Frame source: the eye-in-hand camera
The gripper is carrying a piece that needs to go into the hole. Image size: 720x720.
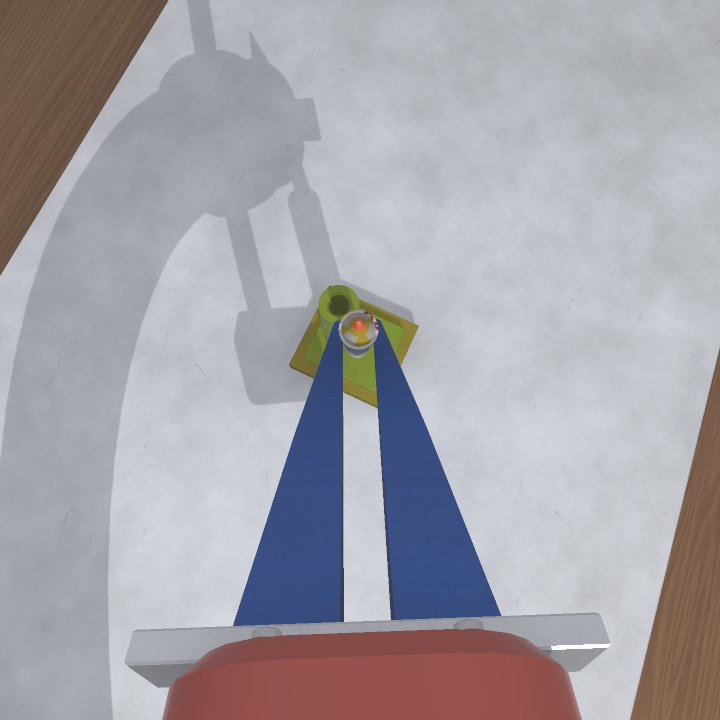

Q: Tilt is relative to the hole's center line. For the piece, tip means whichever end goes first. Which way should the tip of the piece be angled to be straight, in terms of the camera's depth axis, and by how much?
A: Toward the camera, 11°
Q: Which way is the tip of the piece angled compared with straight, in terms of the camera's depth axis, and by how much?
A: Away from the camera, 11°
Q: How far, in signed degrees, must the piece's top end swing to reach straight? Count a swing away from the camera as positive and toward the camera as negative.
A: +11°
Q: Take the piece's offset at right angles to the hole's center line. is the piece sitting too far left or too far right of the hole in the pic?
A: too far right
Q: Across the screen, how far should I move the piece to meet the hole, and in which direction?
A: 9.7 mm to the left
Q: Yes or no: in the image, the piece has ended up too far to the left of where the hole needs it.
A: No
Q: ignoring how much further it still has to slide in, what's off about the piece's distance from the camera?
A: it's too close
